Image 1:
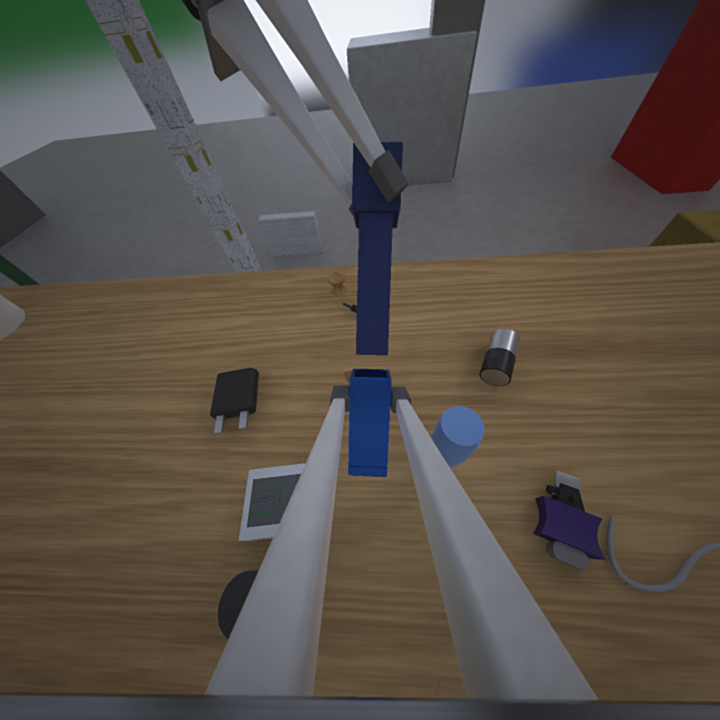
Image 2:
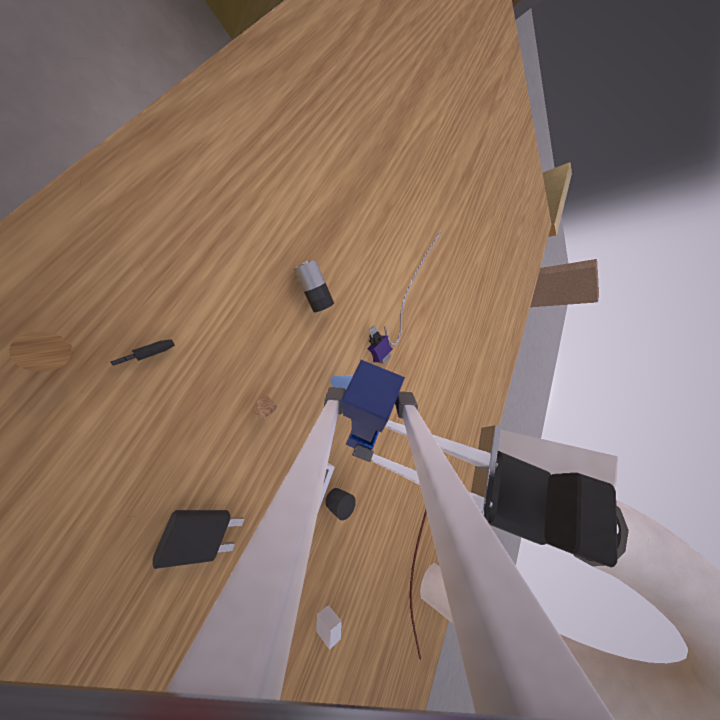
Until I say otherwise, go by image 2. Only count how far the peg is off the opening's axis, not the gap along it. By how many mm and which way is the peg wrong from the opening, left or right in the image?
2.0 mm left
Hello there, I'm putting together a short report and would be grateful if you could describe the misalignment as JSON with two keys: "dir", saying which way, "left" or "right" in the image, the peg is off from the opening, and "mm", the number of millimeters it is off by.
{"dir": "left", "mm": 2.0}
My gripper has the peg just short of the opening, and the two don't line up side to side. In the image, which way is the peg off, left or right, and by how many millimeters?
Left, 2.0 mm
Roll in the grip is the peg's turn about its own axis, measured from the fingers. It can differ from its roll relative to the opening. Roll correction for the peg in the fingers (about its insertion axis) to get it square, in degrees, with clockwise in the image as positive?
-20°
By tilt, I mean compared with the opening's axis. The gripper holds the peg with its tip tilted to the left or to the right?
The tip is tilted to the right.
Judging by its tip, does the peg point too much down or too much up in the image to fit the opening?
down
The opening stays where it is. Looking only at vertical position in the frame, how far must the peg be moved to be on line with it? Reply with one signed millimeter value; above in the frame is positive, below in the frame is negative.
-1.3 mm
